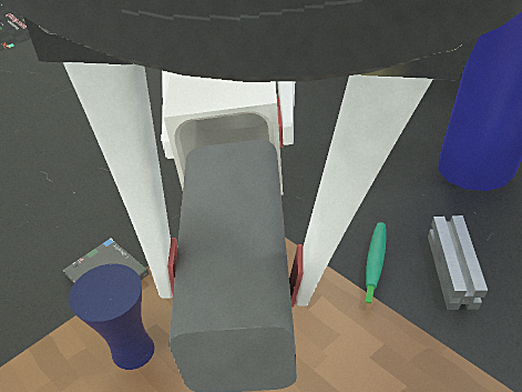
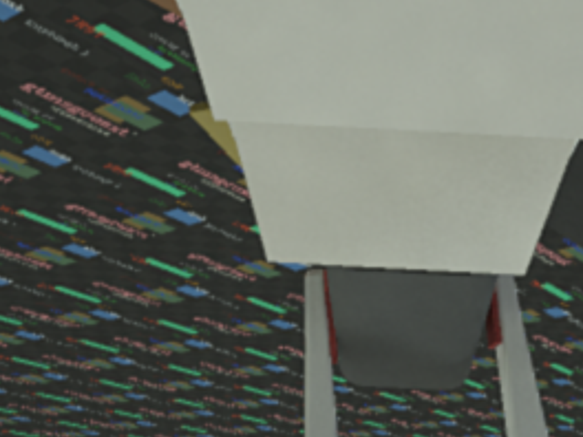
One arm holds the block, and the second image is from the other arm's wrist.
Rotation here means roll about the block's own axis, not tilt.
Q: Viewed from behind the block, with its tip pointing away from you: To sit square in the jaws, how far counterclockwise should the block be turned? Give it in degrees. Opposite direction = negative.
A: -9
